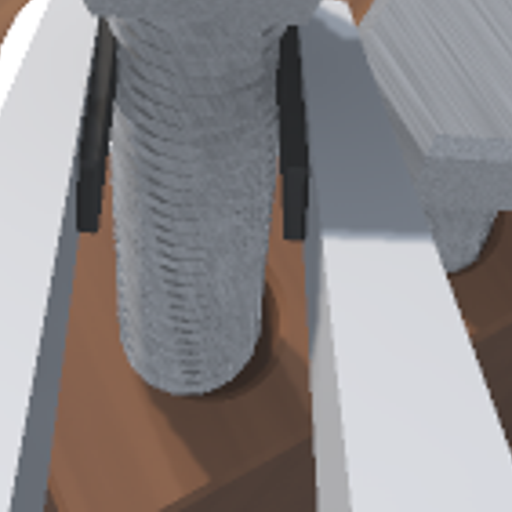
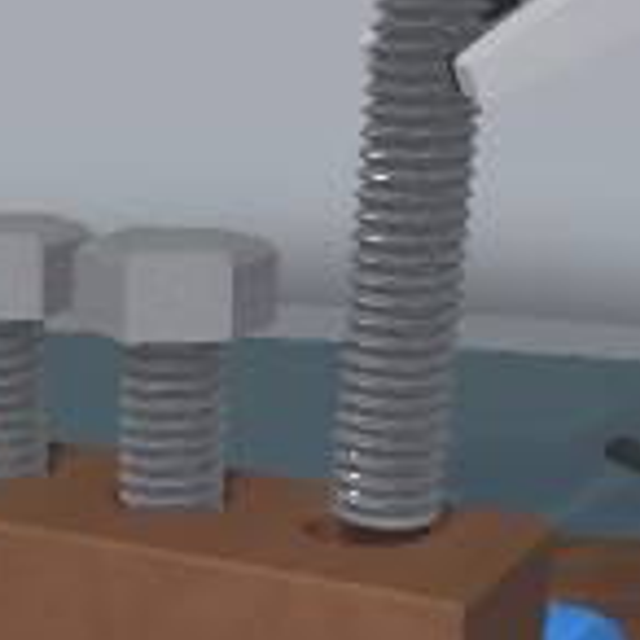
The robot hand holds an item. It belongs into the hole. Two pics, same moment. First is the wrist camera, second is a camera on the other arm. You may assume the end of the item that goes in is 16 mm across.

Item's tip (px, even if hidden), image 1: [188, 323]
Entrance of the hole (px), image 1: [207, 315]
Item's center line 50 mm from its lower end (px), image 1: [196, 100]
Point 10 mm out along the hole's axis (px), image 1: [214, 278]
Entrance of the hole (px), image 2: [364, 524]
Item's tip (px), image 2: [385, 511]
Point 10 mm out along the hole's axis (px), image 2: [367, 455]
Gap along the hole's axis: 2.3 mm
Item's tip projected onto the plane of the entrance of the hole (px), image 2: [384, 526]
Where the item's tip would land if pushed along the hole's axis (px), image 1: [187, 331]
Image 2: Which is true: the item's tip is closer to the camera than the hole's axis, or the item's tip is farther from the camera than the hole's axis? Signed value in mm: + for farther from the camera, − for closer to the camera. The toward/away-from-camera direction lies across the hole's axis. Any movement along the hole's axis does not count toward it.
-0.5
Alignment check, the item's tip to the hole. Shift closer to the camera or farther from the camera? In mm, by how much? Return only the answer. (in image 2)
Farther, 0.5 mm
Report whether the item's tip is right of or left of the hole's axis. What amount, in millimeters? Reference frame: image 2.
Right, 2.9 mm
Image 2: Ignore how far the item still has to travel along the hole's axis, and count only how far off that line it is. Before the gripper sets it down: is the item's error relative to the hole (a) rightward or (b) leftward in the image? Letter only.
a
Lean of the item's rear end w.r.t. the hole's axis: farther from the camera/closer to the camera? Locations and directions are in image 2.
Closer
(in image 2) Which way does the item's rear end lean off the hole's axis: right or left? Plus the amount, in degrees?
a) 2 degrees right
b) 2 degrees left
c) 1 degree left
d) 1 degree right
a
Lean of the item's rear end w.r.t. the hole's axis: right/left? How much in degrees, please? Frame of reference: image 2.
Right, 2 degrees
